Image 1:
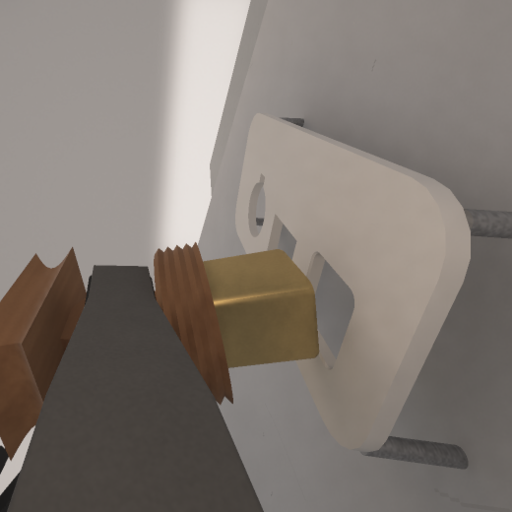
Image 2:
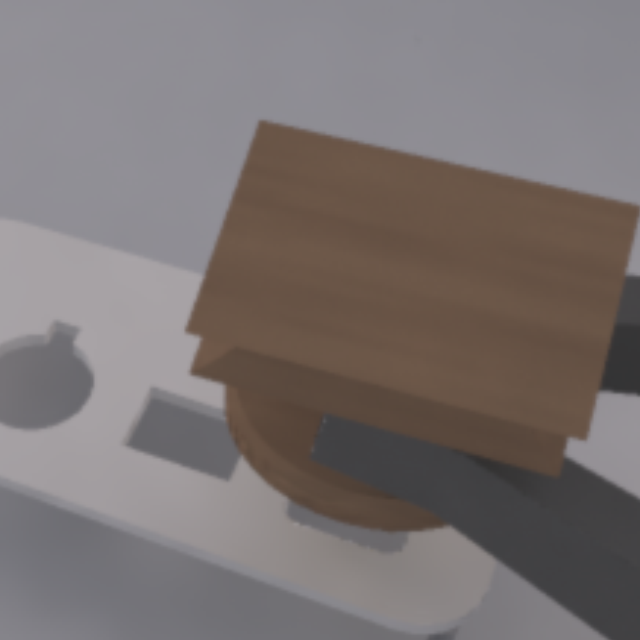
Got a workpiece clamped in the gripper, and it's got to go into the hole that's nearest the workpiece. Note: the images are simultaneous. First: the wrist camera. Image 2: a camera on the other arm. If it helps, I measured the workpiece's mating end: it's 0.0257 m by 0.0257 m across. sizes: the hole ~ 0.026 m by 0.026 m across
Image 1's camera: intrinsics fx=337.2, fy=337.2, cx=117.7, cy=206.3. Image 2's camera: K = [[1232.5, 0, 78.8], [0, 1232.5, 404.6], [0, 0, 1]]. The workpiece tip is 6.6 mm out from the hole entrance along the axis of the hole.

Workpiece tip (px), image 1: [298, 299]
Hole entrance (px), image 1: [321, 307]
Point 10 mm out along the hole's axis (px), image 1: [287, 303]
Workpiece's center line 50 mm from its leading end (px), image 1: [140, 321]
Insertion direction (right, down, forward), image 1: [0.99, 0.07, -0.11]
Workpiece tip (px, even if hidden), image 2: [358, 465]
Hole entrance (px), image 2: [357, 488]
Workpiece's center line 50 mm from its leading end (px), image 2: [382, 376]
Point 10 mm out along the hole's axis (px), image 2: [363, 463]
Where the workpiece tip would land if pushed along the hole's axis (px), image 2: [354, 482]
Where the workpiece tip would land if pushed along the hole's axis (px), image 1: [321, 301]

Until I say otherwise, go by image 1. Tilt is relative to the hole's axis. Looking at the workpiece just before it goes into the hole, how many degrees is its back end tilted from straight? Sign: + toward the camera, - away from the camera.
-6°

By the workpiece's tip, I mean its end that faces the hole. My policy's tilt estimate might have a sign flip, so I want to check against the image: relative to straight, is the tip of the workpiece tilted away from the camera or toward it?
The tip is tilted toward the camera.

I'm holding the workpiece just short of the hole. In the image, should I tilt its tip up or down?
Down

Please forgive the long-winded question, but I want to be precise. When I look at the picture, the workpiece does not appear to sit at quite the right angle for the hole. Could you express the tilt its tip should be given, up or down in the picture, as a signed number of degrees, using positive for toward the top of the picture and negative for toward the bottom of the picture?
-14°

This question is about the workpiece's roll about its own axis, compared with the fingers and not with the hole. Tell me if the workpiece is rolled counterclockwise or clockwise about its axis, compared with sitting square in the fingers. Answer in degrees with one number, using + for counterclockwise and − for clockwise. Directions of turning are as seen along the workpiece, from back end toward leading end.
0

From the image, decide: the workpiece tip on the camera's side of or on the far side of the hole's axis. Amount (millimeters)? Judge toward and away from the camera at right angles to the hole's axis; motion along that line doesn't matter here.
Far side, 0.1 mm
